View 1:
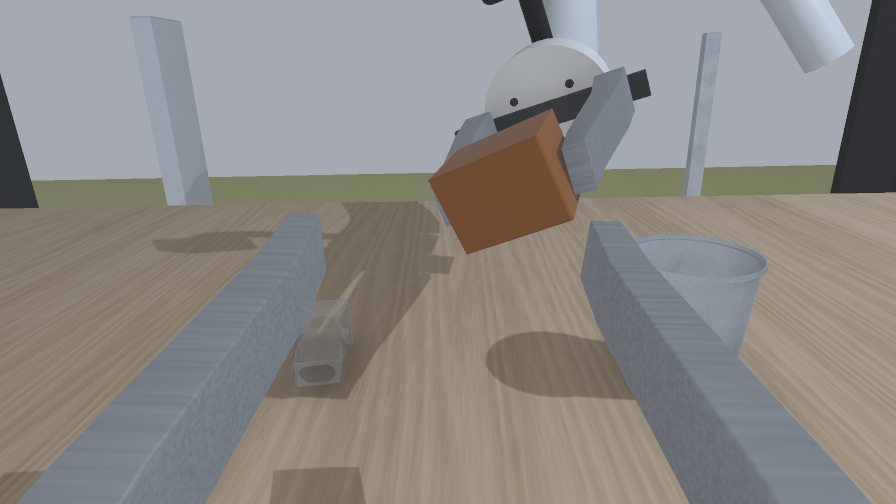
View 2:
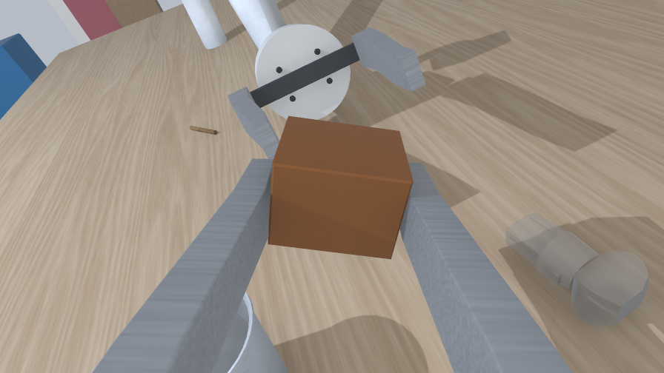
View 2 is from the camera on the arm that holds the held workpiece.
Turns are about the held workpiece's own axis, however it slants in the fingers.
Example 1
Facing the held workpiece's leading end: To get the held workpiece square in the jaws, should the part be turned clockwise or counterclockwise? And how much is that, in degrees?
6.1° clockwise

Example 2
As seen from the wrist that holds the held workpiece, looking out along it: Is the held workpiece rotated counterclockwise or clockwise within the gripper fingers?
Clockwise

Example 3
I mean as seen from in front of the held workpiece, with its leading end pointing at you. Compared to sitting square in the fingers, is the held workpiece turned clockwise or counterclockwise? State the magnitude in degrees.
6.1° counterclockwise
